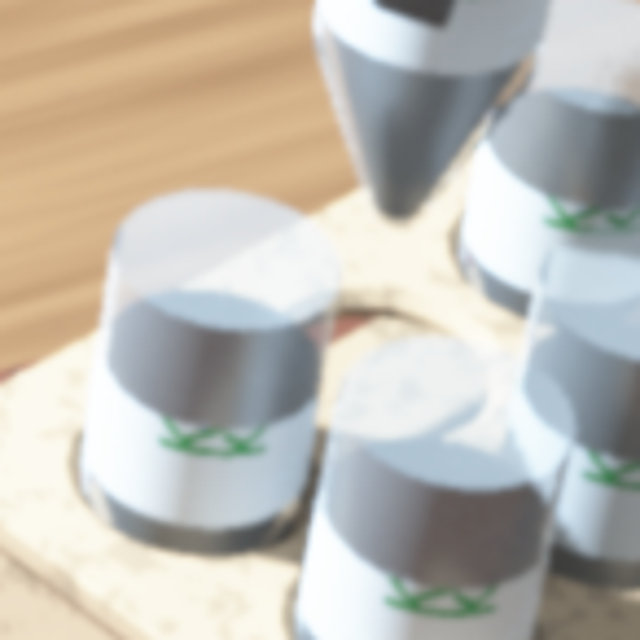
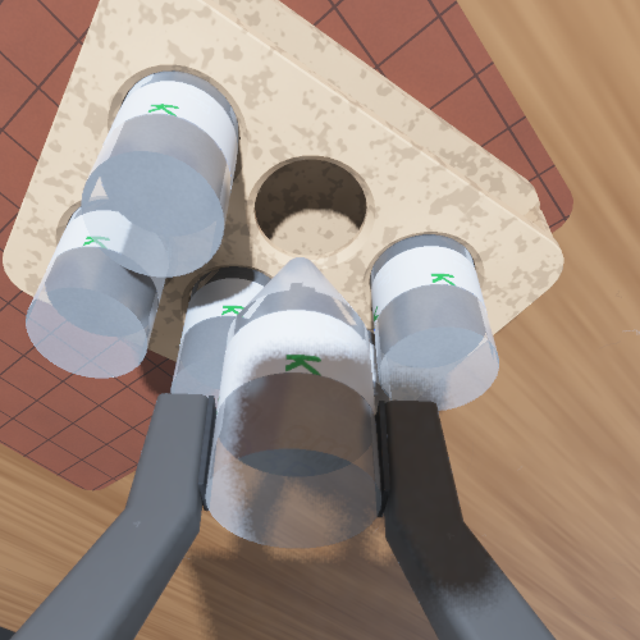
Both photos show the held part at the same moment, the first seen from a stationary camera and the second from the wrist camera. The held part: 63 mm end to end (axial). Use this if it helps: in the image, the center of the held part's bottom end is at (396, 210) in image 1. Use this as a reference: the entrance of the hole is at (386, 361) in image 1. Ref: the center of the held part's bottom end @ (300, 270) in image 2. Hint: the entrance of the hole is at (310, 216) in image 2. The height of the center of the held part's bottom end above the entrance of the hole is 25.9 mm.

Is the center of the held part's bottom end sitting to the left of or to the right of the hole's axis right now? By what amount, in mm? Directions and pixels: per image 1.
left, 2.4 mm
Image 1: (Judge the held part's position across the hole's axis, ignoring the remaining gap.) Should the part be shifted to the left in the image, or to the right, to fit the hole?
It should be shifted to the right.
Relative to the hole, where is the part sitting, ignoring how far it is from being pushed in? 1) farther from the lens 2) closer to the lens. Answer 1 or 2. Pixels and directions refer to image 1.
2
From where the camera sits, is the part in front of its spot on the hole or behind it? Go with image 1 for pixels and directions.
in front
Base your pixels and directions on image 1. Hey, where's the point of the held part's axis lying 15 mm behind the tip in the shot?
(413, 116)
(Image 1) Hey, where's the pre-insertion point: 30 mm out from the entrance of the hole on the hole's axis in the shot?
(420, 179)
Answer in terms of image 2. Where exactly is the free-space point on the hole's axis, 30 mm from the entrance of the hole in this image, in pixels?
(309, 289)
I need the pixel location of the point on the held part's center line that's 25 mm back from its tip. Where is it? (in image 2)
(297, 345)
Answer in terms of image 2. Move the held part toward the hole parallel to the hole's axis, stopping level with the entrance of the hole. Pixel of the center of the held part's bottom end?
(302, 208)
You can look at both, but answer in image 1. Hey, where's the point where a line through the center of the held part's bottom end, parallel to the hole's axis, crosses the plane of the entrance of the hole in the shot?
(367, 367)
